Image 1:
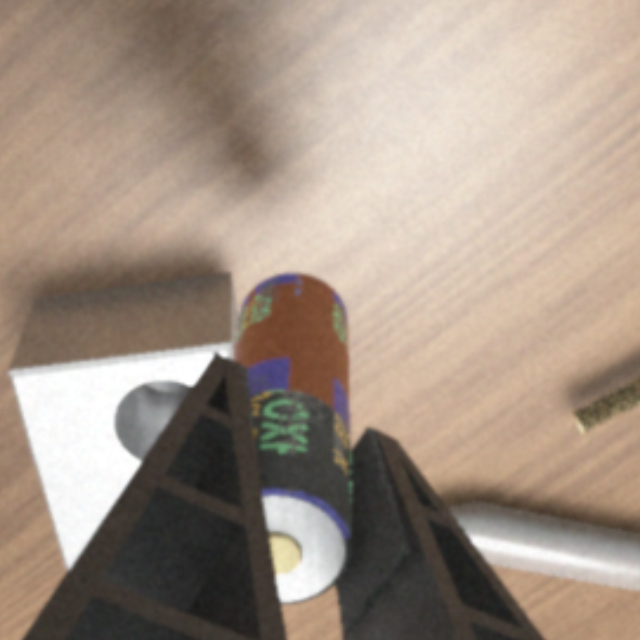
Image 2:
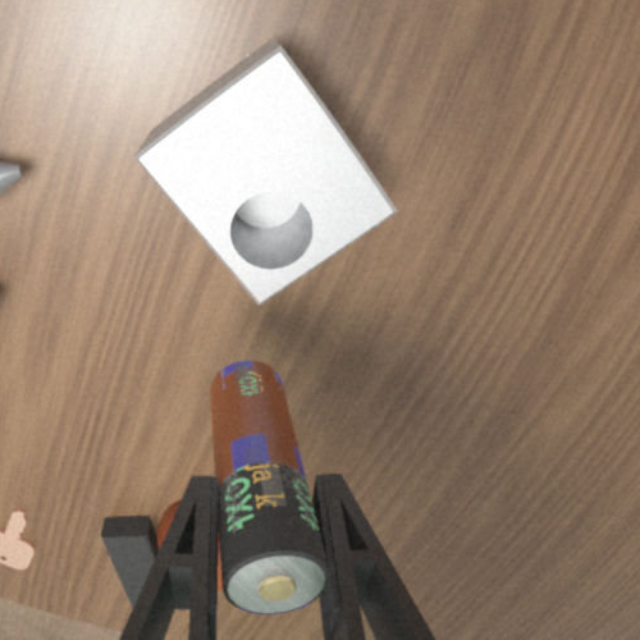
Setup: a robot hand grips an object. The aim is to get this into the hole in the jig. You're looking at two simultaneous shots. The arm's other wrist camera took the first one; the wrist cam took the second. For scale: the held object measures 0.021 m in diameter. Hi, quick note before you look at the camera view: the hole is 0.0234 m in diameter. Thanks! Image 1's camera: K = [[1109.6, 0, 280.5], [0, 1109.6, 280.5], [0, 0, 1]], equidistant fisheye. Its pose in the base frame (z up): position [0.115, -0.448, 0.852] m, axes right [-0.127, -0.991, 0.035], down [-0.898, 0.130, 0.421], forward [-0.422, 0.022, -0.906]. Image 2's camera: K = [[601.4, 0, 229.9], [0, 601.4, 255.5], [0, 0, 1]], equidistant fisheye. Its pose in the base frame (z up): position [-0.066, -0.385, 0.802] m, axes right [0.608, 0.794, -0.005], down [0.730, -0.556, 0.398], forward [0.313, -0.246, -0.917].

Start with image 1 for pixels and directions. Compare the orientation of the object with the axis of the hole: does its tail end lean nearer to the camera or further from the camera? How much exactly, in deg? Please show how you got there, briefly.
If it were straight, the object would be seen about 27° from end-on
It's seen about 27° from end-on
Its tail end leans 27 - 27 = 0°
Answer: 0°

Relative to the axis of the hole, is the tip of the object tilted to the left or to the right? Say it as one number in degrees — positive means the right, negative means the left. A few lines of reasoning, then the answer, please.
Tip at (293, 321)
50 mm back along its center line: (282, 469)
If it were straight, that would be at (308, 468)
The difference has a component of 25.7 px to the left
At about 6.51 px/mm, that's 25.7 / 6.51 = 3.9 mm
Its tail end leans asin(3.9 / 50) = 4° that way, so its tip points to the right
Answer: 4

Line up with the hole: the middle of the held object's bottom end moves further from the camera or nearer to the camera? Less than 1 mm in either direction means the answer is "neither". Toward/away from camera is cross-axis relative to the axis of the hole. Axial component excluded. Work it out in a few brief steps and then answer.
Image 1: tip at (293, 321), hole at (165, 424)
Image 2: tip at (246, 390), hole at (271, 231)
Let g be the gap along the axis, d the offset away from image 1's camera, and s the offset to the right in image 1
s ≈ 25.9 mm
In image 1 it looks -22.3 mm out along the axis: 0.54 g + 0.84 d - 0.08 s = -22.3
In image 2 it looks 43.8 mm out along the axis: 0.36 g - 0.89 d + 0.29 s = 43.8
Solving: g = 15.9 mm, d = -34.3 mm
Answer: further
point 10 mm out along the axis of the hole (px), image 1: (163, 449)
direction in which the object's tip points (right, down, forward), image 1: [0.04, -0.42, 0.91]
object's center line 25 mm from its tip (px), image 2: (254, 445)
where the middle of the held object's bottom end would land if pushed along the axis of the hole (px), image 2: (245, 359)
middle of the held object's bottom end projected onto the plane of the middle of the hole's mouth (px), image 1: (290, 285)
